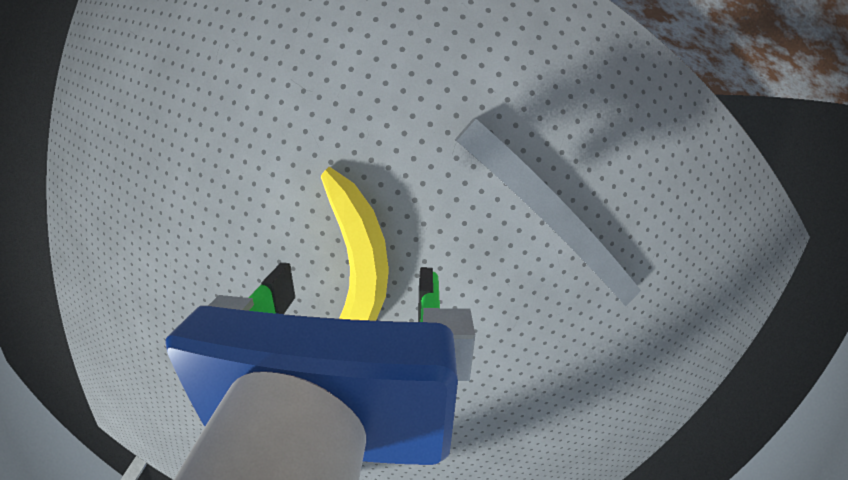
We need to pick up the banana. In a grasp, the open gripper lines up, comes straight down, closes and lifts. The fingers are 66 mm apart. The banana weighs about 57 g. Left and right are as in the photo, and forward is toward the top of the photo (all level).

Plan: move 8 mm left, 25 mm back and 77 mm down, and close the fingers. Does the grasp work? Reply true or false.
true
